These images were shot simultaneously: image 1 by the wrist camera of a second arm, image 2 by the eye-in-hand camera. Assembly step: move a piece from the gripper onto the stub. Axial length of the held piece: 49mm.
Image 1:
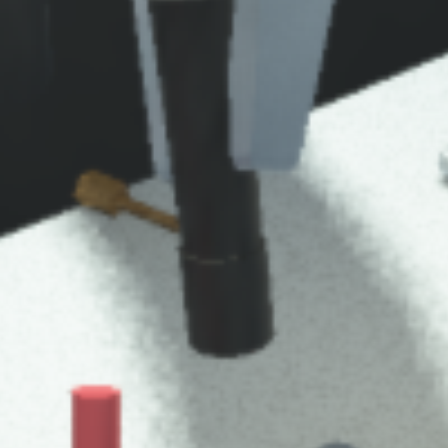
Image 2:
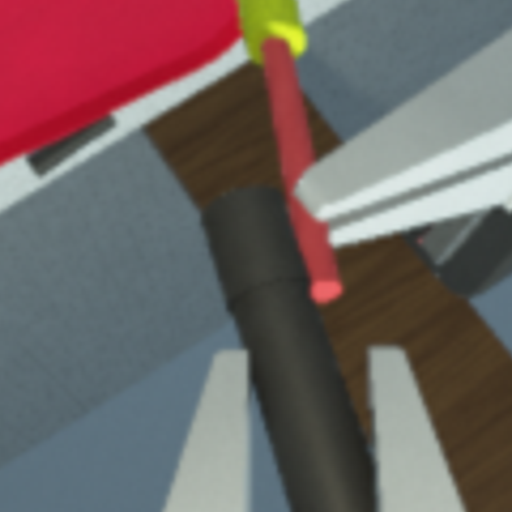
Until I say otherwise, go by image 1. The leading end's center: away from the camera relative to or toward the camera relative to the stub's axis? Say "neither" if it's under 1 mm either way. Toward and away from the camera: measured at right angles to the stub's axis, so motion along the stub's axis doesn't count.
away
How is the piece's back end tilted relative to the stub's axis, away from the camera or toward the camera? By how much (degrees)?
toward, 14°
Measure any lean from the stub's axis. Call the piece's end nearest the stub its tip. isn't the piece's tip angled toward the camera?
no
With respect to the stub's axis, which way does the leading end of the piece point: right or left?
right
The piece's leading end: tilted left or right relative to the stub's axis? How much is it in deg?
right, 6°
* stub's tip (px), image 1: [95, 390]
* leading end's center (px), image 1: [231, 339]
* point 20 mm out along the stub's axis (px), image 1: [95, 224]
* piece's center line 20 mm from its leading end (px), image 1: [218, 203]
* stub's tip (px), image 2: [322, 291]
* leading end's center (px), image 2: [241, 206]
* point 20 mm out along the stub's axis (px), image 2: [343, 400]
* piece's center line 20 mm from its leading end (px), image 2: [283, 337]
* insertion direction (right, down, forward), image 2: [-0.15, -0.66, 0.74]
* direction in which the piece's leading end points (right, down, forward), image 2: [-0.30, -0.78, 0.55]
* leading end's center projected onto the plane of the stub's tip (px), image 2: [239, 196]
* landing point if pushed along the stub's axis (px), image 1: [231, 351]
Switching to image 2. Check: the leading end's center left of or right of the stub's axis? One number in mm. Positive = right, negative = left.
-9.7
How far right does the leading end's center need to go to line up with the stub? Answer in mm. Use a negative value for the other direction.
9.7
